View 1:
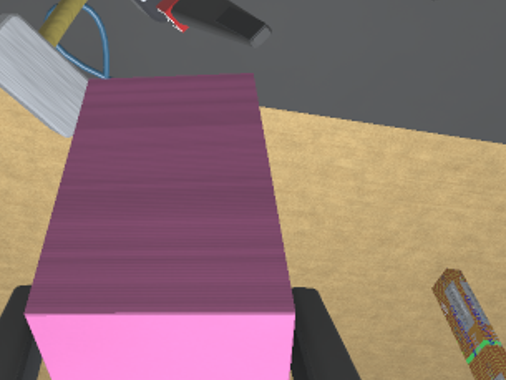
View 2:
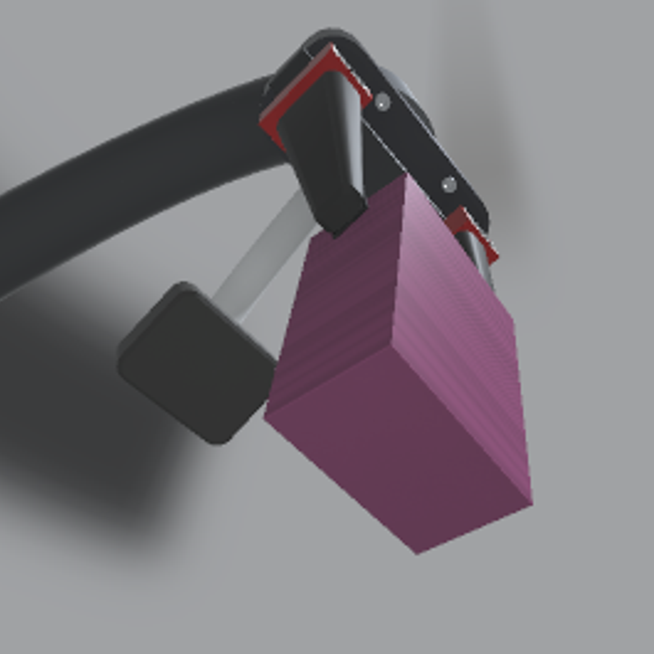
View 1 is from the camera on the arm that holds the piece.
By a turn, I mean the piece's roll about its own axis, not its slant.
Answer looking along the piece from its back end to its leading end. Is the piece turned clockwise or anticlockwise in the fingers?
anticlockwise
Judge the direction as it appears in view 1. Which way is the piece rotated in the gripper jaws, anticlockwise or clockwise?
anticlockwise
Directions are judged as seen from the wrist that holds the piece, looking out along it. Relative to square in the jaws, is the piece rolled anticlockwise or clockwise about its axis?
anticlockwise
